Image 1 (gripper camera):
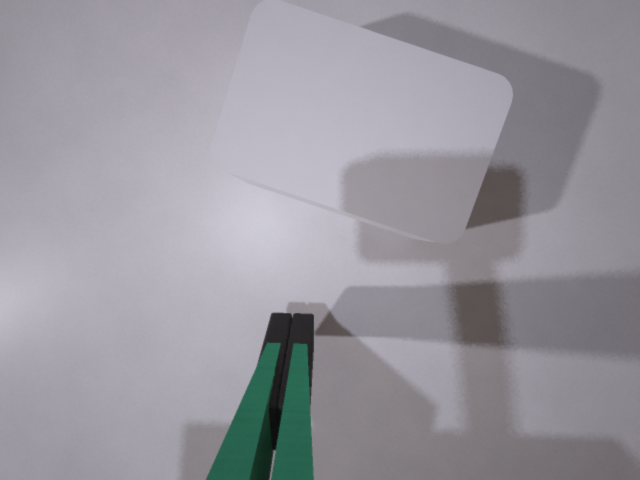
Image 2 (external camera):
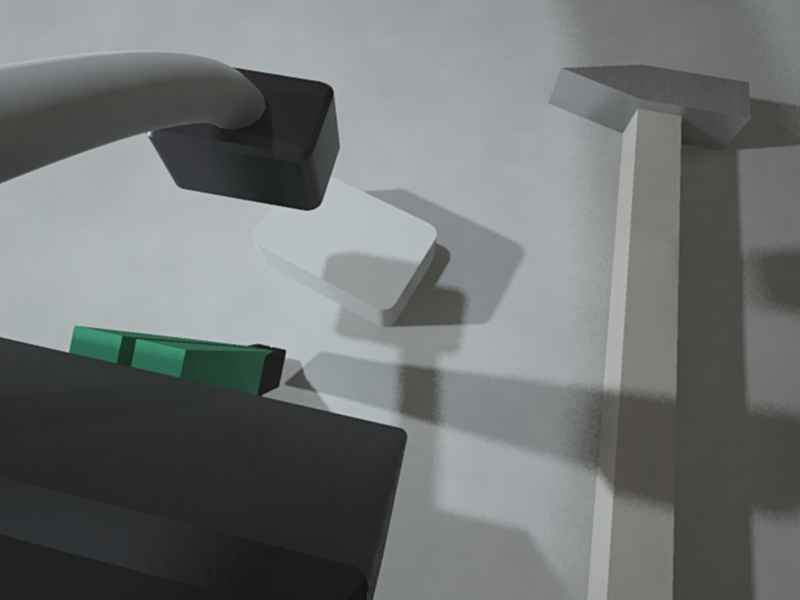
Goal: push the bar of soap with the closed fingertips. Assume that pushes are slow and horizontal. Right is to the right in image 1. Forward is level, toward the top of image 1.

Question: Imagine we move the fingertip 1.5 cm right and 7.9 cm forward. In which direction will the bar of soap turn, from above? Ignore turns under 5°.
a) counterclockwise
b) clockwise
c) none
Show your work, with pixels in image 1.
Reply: The push goes from (293, 332) to (337, 99).
In image 1, it goes mostly up.
The center of mass is at (355, 136).
The push's line passes left of the center of mass.
Pushing up, left of the center of mass, turns it clockwise.
Answer: b
